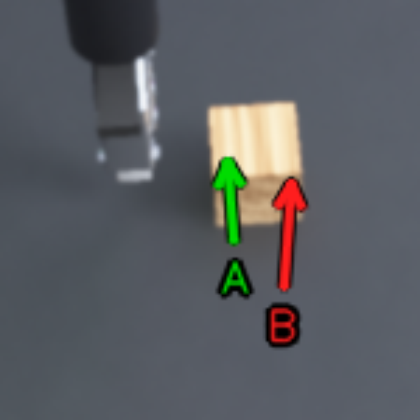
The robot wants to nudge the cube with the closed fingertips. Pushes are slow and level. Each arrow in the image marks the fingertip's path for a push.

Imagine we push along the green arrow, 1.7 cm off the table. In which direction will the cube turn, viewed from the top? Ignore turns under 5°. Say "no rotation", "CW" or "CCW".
CW
